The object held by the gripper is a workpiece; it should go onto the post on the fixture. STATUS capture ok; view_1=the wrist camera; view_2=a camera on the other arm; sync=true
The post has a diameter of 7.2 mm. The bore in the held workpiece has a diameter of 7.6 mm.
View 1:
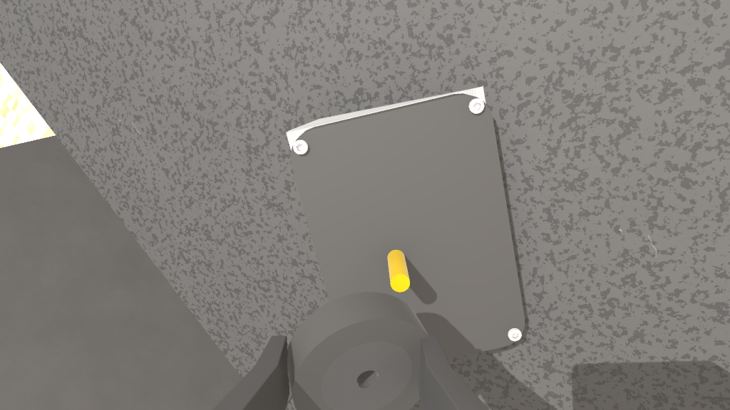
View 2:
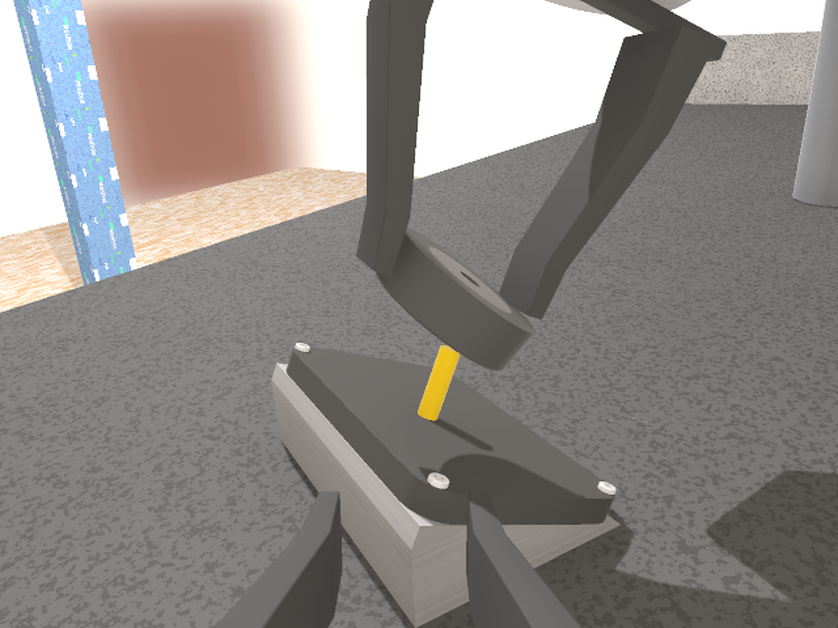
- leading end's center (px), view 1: [355, 348]
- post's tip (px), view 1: [400, 283]
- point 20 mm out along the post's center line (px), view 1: [404, 309]
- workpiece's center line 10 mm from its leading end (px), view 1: [363, 369]
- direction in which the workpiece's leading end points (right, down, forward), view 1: [-0.29, -0.42, 0.86]
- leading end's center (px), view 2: [439, 317]
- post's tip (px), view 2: [450, 349]
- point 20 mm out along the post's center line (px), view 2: [470, 293]
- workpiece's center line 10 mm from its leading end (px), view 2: [460, 291]
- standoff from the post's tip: 12.7 mm
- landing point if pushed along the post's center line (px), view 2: [425, 356]
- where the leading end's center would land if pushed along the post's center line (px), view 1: [356, 329]
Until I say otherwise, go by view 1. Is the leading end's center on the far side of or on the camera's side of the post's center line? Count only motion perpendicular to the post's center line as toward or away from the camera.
far side
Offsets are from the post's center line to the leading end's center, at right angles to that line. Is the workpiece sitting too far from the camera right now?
Yes
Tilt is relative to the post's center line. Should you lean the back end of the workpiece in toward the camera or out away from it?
toward
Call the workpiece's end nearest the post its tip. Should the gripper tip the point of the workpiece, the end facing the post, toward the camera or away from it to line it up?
Away from it
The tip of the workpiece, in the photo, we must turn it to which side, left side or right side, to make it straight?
right
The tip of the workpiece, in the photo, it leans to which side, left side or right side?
left
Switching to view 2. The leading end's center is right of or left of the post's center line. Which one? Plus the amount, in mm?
left, 6.7 mm
